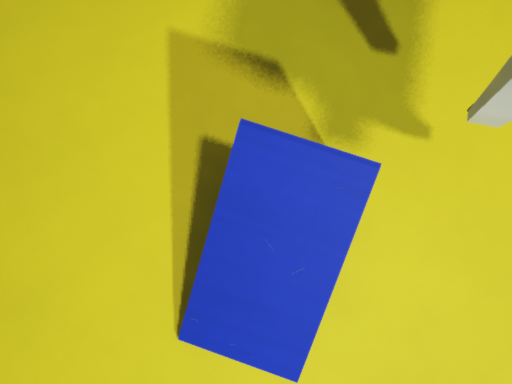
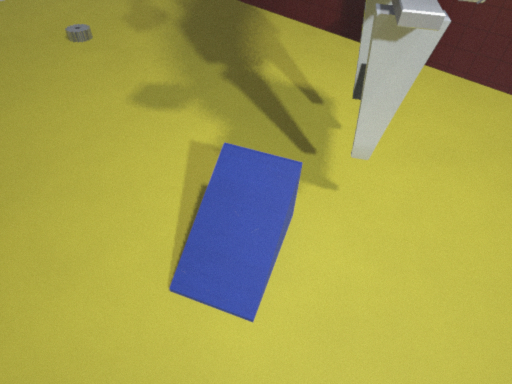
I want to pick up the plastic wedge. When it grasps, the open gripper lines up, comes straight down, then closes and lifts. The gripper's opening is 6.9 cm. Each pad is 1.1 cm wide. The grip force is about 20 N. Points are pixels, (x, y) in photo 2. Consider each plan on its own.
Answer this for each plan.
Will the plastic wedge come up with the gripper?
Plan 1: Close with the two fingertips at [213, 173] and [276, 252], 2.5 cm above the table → No
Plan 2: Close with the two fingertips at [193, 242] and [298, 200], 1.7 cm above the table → No
